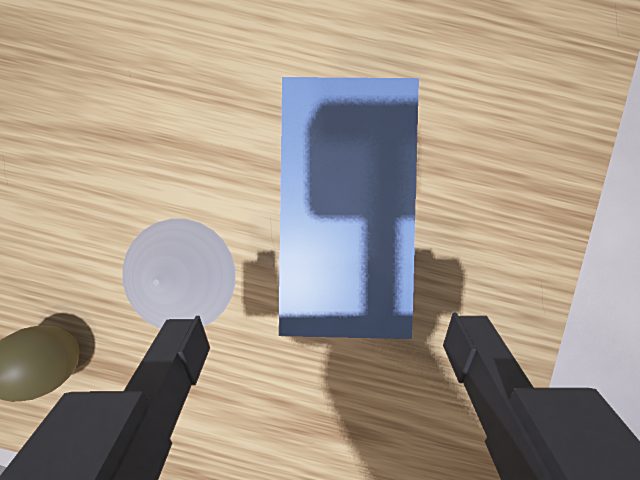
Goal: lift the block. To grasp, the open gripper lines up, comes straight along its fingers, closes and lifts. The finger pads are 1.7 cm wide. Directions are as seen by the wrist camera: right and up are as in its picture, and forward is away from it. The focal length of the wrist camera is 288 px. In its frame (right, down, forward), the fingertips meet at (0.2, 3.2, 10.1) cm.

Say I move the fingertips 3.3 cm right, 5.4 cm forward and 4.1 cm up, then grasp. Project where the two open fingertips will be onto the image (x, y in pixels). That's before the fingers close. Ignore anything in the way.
(305, 223) and (463, 221)

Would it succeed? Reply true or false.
false

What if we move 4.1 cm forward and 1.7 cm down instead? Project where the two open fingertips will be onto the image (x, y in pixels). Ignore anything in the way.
(238, 339) and (410, 337)

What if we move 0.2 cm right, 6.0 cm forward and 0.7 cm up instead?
(251, 285) and (402, 283)
